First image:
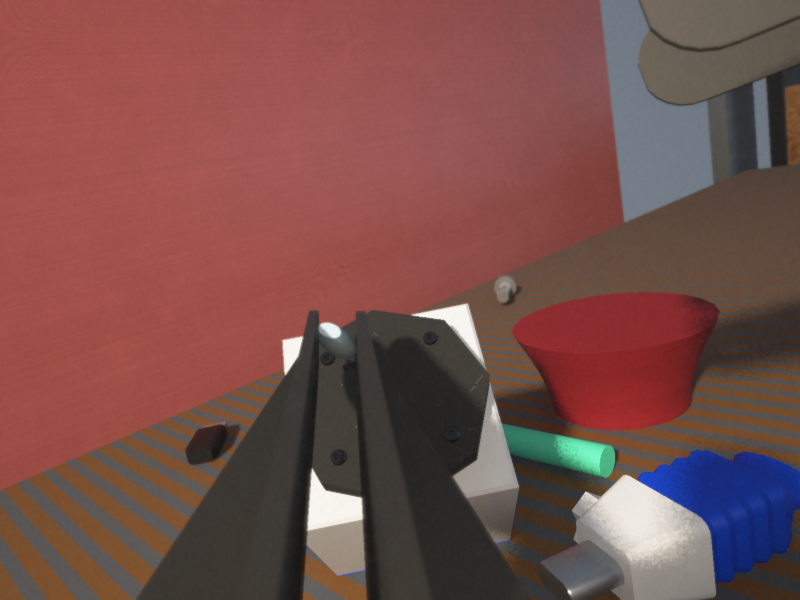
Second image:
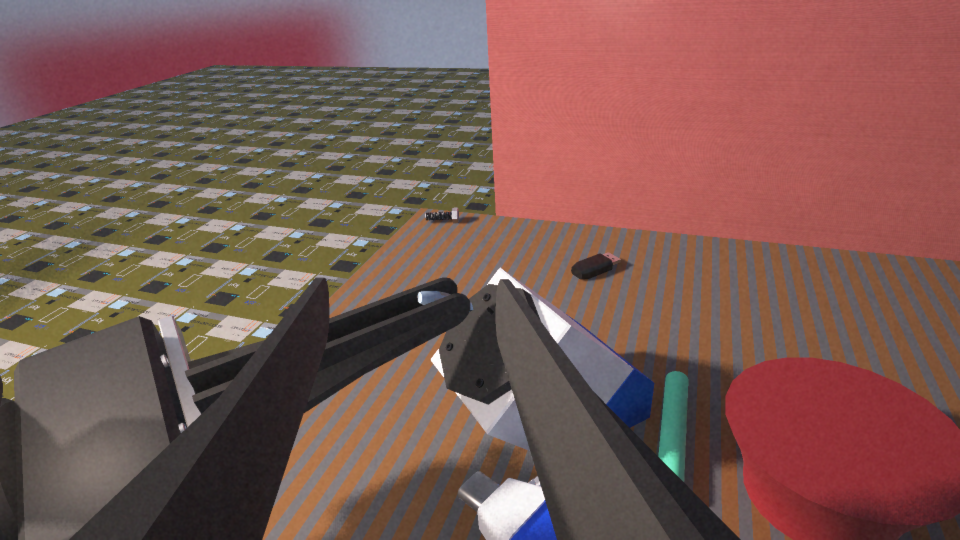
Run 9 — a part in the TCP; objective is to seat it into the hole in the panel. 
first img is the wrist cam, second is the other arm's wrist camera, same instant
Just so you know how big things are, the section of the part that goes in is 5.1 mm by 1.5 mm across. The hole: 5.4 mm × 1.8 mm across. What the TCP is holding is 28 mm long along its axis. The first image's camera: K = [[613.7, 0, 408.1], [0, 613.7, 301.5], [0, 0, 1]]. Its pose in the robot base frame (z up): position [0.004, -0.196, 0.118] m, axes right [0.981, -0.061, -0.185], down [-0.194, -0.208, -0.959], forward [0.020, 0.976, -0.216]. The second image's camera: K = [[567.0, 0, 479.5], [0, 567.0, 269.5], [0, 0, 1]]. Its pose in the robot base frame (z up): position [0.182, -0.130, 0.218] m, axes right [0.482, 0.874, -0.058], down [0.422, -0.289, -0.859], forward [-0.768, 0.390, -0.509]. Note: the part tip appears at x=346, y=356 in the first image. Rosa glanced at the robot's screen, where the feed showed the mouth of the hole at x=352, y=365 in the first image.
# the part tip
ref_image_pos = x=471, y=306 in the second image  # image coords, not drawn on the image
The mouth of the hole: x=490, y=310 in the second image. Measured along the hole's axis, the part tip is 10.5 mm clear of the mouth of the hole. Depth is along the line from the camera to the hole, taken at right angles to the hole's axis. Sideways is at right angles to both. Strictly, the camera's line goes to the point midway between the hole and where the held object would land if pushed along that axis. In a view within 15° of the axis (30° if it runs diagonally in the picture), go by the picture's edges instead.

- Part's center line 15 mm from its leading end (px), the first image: x=338, y=343
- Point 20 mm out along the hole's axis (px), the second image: x=462, y=293
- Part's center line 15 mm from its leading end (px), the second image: x=444, y=301
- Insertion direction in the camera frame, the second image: [0.64, 0.43, 0.64]
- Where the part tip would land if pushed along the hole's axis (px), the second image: x=486, y=315
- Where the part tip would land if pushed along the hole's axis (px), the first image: x=353, y=374
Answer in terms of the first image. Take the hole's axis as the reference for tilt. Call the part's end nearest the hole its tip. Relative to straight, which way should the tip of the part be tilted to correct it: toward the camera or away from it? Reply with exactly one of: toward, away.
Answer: toward
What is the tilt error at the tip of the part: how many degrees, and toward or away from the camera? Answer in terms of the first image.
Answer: 17° away from the camera
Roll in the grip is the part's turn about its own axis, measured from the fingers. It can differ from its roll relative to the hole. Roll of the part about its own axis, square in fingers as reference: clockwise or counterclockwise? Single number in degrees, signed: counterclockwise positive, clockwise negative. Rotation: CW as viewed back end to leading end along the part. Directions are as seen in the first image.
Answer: -21
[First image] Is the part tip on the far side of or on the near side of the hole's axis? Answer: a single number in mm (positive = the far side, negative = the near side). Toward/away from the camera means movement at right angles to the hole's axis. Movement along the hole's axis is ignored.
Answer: -3
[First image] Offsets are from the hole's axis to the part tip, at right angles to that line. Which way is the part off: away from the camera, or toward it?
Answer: toward
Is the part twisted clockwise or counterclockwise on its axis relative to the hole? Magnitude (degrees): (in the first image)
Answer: 31° clockwise
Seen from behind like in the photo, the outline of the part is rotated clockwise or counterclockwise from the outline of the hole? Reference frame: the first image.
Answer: clockwise
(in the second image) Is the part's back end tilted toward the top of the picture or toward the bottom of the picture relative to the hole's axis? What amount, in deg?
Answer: 17° down
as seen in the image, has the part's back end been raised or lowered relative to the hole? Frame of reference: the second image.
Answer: it's been lowered.
